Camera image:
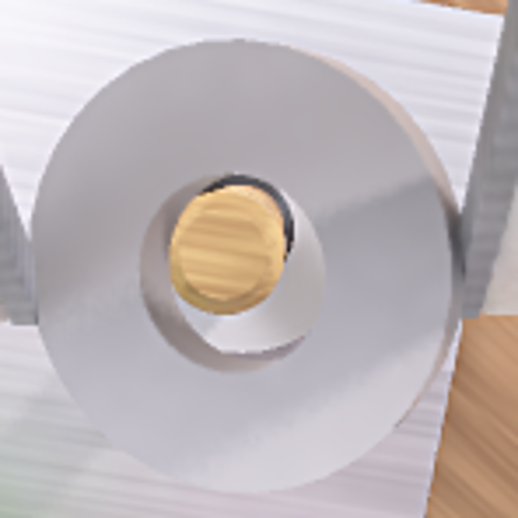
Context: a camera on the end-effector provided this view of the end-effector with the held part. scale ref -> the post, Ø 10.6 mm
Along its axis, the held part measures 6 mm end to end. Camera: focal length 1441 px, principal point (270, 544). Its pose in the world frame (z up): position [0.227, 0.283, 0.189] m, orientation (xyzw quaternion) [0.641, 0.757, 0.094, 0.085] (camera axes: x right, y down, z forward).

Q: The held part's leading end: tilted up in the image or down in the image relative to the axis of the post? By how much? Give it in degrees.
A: Up, 2°
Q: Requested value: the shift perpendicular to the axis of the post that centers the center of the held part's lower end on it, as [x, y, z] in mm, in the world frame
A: [1.0, -3.2, 0.0]
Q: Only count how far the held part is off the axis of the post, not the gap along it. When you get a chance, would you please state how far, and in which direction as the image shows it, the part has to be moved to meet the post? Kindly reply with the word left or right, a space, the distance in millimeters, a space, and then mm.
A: left 3.3 mm
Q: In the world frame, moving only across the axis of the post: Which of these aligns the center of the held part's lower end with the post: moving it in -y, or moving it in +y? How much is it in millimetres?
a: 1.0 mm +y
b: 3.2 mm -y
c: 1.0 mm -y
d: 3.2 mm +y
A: b
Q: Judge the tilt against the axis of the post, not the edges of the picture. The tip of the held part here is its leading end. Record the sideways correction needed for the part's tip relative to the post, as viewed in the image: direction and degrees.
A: Left, 17°
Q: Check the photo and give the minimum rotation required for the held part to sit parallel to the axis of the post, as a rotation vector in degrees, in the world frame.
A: [-16, -4, 0]
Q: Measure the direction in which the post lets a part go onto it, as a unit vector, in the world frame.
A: [0.00, 0.00, -1.00]
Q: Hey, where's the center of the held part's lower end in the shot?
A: (256, 267)
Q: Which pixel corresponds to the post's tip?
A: (222, 254)
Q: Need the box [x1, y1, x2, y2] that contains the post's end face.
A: [179, 210, 266, 298]
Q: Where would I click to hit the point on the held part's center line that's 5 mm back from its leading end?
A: (233, 274)
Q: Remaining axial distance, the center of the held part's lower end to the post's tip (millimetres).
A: Can't tell exactly when looking along the axis: roughly 16 to 30 mm. A look from the side would settle it.
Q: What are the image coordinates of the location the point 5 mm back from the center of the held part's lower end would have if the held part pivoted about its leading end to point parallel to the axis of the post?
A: (254, 272)
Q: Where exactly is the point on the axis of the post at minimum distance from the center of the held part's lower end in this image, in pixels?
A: (209, 274)
